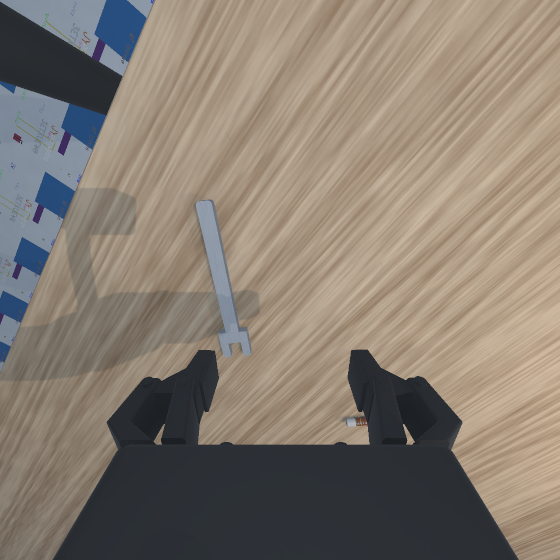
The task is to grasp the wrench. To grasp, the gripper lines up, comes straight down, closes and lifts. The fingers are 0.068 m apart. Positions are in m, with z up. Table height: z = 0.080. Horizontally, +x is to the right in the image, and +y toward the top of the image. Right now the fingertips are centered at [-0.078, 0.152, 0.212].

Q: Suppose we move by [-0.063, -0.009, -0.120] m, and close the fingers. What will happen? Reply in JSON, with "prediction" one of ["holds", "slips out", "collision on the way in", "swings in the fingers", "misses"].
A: {"prediction": "misses"}
